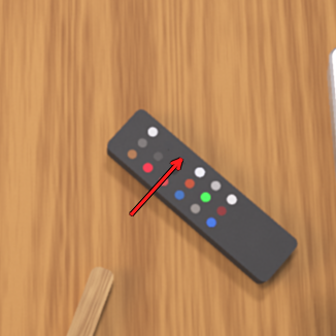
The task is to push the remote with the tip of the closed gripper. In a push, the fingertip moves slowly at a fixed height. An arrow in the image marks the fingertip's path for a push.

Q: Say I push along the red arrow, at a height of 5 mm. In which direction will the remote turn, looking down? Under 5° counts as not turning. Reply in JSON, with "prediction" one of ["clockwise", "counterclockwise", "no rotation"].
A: {"prediction": "clockwise"}
